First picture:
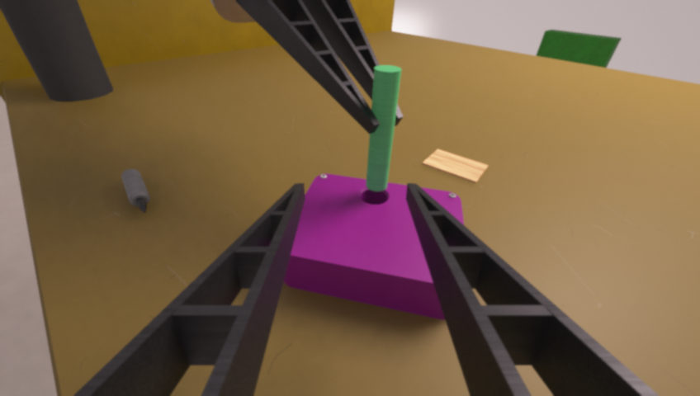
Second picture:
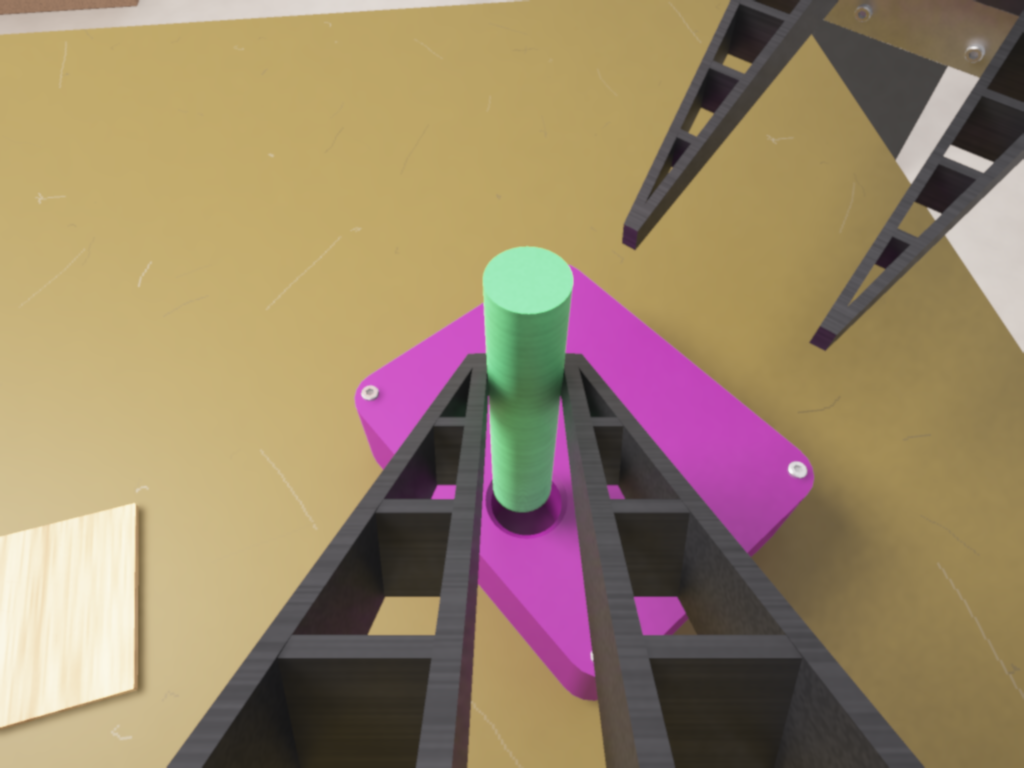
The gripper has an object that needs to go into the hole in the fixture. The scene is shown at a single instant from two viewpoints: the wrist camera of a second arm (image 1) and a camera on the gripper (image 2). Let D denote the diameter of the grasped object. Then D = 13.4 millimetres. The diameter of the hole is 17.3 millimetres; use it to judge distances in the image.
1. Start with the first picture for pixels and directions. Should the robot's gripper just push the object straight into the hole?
Yes. It's lined up and straight, so slide it straight in.
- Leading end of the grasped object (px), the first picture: [376, 185]
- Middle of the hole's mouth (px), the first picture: [374, 195]
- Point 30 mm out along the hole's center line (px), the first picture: [377, 154]
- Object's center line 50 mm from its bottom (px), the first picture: [384, 108]
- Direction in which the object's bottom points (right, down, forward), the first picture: [-0.03, 0.80, 0.60]
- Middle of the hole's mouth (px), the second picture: [526, 499]
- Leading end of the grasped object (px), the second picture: [522, 485]
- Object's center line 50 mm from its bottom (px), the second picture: [525, 358]
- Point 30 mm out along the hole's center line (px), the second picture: [528, 438]
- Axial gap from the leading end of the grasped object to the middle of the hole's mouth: 7.6 mm
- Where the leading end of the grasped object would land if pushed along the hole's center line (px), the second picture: [521, 498]
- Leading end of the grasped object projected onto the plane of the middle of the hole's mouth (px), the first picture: [375, 194]
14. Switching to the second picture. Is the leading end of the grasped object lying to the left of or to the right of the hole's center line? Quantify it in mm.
Left, 1.1 mm
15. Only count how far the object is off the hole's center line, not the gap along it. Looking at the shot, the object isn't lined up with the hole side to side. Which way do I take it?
Right
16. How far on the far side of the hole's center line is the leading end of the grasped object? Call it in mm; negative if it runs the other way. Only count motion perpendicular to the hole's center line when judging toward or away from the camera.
0.1
